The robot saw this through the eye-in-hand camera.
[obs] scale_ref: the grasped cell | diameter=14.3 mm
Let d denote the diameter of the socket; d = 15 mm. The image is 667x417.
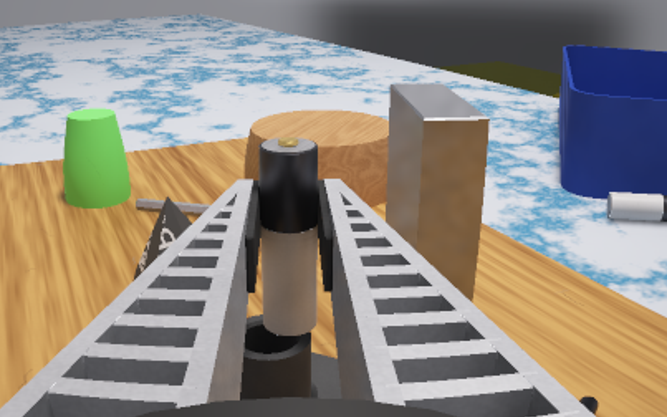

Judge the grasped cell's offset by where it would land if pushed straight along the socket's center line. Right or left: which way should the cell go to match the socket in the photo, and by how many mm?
Left, 5.7 mm
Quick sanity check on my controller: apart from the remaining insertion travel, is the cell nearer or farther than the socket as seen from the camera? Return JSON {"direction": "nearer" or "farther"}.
{"direction": "farther"}
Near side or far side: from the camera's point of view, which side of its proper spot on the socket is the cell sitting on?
Far side
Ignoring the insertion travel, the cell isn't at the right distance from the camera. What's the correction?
Bring it closer to the camera.
